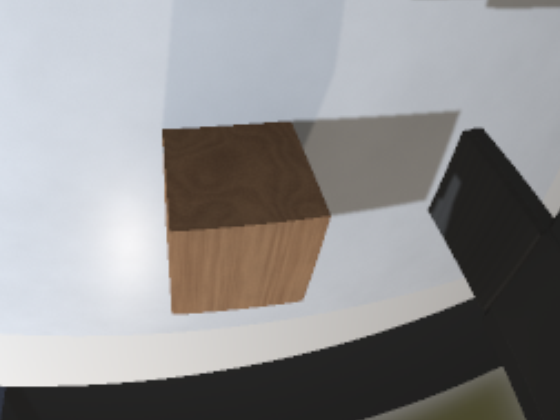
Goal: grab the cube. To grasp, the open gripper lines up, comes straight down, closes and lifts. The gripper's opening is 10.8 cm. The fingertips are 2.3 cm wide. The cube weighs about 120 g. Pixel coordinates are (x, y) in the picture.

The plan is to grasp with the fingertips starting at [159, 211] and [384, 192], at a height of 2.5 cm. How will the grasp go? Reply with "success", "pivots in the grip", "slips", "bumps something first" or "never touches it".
success
